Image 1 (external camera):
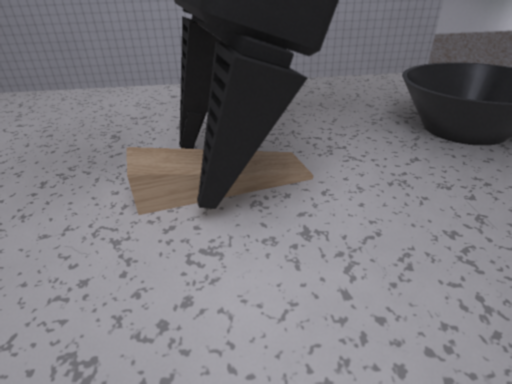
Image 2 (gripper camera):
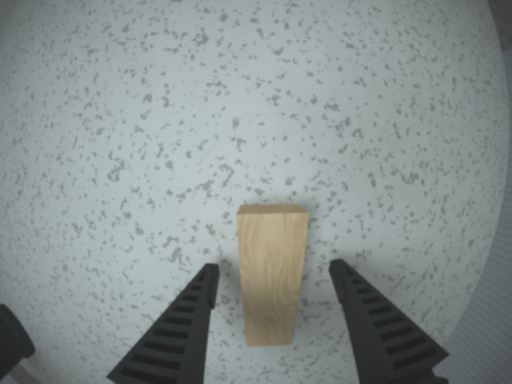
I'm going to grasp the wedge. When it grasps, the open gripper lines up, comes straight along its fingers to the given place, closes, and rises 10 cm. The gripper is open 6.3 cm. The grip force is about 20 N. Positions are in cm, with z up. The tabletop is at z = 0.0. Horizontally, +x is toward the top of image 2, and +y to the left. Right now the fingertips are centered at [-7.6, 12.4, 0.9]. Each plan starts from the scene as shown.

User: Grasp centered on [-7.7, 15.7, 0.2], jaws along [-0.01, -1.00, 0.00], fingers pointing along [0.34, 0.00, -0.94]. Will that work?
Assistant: No.

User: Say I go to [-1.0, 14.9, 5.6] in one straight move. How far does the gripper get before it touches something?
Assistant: All the way

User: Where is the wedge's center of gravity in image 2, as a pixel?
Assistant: [270, 272]

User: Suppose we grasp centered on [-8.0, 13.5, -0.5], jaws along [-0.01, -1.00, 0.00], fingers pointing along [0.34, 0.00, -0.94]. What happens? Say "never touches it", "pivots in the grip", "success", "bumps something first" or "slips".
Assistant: bumps something first

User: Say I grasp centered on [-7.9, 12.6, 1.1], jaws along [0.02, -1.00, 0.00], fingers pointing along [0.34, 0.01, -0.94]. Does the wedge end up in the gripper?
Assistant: Yes.

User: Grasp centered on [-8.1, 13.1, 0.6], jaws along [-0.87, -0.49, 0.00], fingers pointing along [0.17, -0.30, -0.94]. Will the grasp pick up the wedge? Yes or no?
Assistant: No

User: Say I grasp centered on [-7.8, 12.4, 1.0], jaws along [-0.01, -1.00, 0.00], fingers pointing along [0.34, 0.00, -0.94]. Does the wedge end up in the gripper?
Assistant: Yes

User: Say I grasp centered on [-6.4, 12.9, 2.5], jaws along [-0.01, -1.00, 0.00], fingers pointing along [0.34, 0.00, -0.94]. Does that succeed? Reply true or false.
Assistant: false

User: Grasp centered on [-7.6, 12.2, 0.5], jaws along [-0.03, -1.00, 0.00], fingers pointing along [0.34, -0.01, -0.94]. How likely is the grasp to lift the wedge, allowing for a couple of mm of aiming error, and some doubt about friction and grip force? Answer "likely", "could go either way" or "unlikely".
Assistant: likely

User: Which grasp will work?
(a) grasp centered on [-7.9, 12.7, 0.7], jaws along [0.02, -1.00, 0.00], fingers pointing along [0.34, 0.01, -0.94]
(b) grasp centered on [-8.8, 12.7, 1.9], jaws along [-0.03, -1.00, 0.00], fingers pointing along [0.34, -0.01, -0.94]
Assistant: (a)

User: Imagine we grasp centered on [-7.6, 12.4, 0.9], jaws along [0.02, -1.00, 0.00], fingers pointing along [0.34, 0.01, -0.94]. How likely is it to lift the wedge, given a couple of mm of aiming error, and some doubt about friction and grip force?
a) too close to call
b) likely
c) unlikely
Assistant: b
